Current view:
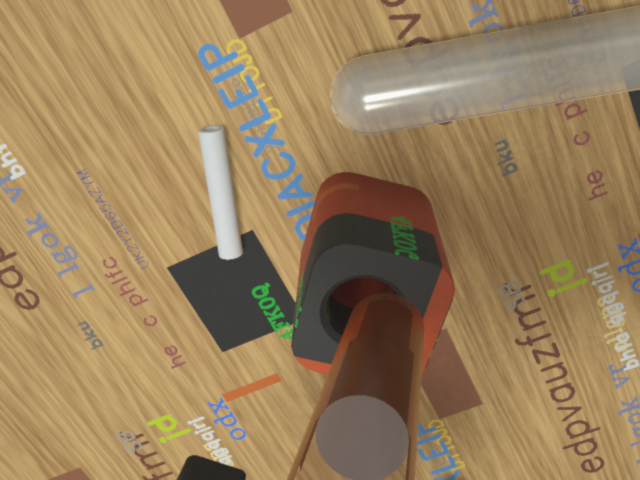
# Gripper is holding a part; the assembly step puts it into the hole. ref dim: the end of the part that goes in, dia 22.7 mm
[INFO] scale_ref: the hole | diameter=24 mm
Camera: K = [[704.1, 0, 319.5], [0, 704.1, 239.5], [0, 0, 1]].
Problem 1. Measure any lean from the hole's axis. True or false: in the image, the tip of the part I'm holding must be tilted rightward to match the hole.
False
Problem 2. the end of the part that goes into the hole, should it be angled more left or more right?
left
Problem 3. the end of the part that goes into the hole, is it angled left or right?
right
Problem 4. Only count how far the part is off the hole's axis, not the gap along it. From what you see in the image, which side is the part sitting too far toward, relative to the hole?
The right
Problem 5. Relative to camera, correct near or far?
Far
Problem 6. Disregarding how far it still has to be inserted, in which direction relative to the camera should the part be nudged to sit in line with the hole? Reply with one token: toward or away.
away
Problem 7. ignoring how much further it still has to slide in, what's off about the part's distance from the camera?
it's too close
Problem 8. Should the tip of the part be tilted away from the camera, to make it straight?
No
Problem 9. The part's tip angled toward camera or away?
away
